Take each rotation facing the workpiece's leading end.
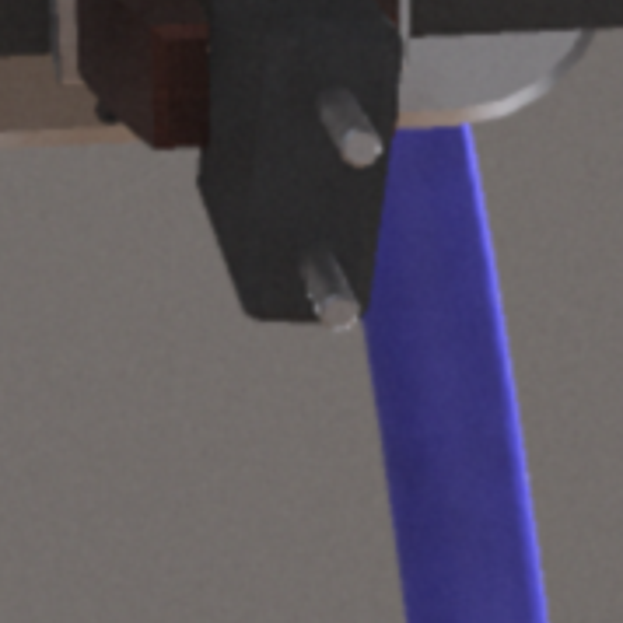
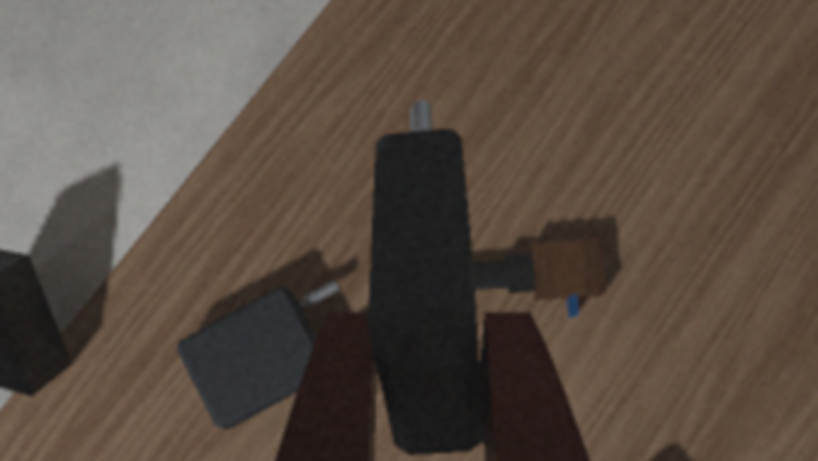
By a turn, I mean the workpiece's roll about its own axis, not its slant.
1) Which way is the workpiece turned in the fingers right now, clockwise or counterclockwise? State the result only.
clockwise
